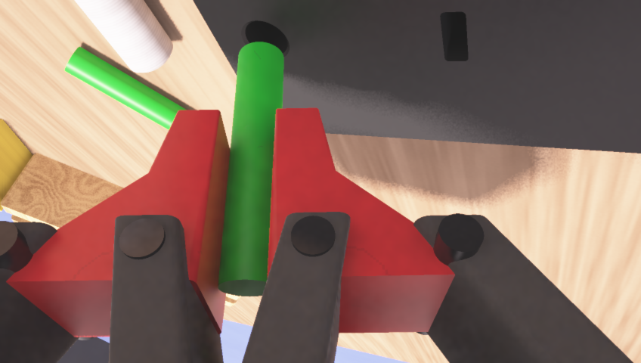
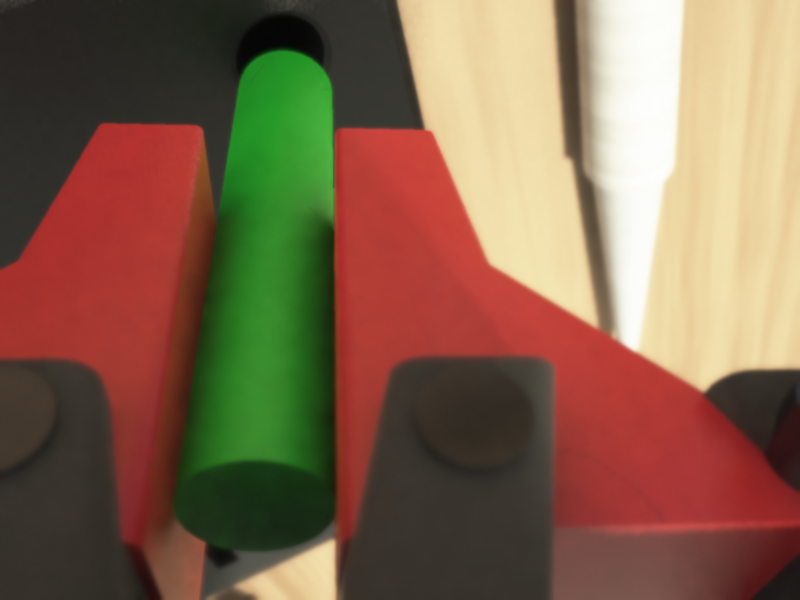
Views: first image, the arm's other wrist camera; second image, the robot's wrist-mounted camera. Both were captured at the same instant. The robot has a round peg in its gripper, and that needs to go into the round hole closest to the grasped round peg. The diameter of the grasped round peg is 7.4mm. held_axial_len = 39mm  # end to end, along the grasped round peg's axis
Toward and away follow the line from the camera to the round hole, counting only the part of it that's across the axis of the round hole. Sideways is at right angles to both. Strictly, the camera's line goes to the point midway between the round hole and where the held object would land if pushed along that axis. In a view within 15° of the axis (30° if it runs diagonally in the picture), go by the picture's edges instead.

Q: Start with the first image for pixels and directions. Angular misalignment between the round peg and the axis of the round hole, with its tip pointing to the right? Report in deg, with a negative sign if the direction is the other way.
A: -16
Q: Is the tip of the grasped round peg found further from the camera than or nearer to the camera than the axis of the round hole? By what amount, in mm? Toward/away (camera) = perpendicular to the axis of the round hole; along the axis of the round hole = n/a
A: 0.9 mm nearer
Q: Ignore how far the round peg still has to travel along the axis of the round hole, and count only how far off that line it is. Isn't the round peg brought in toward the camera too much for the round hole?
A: Yes
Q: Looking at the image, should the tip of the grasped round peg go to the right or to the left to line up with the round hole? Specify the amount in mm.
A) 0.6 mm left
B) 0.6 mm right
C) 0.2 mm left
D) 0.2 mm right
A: A
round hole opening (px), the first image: (265, 40)
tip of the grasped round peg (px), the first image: (261, 58)
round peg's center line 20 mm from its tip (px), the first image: (255, 162)
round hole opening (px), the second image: (282, 61)
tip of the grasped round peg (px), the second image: (285, 93)
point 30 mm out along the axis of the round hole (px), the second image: (416, 293)
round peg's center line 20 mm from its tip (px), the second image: (274, 251)
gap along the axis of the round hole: 4.4 mm
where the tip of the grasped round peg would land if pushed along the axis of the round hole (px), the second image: (271, 68)
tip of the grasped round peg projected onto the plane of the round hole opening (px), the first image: (270, 39)
